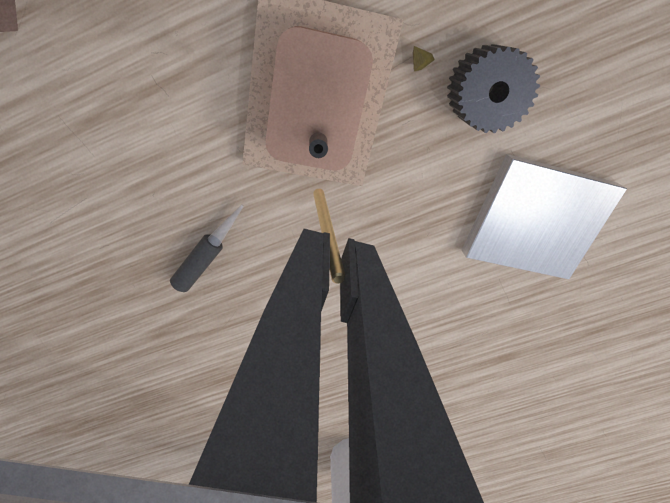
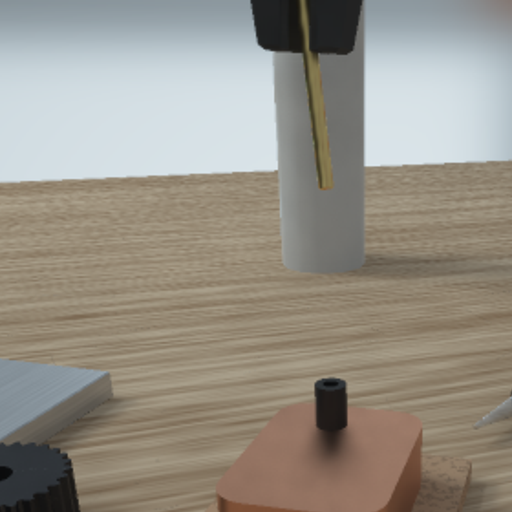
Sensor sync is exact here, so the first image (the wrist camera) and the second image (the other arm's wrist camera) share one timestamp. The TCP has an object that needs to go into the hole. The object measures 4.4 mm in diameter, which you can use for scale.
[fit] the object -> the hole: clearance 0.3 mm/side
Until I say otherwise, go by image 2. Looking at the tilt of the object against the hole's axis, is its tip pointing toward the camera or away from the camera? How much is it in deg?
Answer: Toward, 9 deg

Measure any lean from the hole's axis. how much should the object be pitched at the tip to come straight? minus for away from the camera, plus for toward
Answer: -9°
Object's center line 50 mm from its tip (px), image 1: (337, 274)
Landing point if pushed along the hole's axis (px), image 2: (331, 383)
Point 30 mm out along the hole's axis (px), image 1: (318, 167)
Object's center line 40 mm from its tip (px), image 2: (308, 36)
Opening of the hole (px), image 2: (330, 383)
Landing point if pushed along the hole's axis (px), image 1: (318, 150)
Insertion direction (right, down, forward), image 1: [-0.04, -0.50, 0.87]
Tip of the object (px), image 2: (326, 189)
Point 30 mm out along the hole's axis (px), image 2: (328, 290)
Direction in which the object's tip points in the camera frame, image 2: [0.10, 0.96, 0.28]

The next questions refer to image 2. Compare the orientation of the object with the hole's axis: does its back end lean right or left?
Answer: Left
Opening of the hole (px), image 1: (318, 148)
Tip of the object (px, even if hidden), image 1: (318, 192)
